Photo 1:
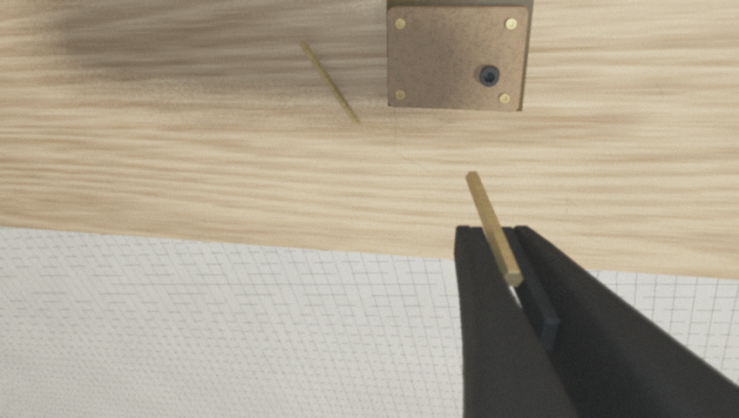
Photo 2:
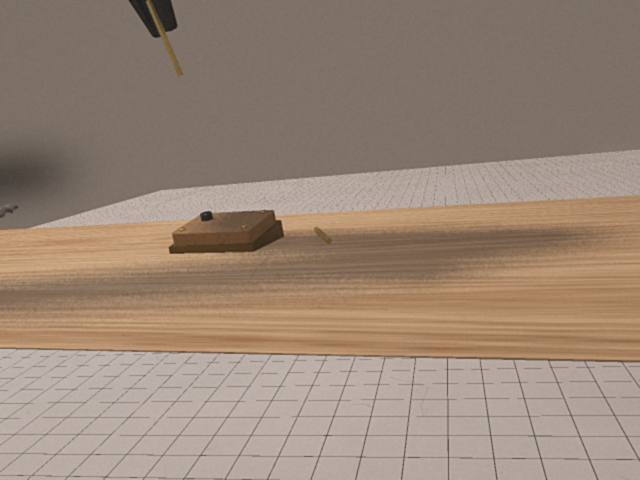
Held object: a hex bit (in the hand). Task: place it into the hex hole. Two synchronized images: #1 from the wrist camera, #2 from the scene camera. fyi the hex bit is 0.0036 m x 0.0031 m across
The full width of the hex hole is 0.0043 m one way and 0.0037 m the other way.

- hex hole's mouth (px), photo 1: (489, 77)
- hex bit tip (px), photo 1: (472, 176)
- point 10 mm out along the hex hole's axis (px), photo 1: (487, 83)
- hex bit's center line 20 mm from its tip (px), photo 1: (487, 215)
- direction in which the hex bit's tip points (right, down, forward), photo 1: [0.02, -0.45, 0.89]
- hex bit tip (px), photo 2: (180, 75)
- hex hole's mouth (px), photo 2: (205, 212)
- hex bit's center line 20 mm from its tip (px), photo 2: (166, 41)
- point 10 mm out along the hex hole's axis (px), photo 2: (202, 196)
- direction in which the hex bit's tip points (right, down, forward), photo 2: [0.36, 0.90, 0.23]
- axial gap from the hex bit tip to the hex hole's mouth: 80.3 mm
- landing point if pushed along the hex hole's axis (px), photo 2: (210, 209)
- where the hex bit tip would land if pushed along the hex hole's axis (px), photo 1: (488, 92)

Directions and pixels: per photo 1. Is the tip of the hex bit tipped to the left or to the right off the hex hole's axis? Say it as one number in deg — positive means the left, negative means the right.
13

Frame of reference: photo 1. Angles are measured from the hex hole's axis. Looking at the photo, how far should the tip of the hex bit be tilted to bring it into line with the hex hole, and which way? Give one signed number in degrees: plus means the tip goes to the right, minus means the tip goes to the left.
13°

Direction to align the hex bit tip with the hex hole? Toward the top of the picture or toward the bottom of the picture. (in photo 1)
up

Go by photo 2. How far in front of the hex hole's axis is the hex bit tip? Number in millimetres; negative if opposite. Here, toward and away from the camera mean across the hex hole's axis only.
-4.8
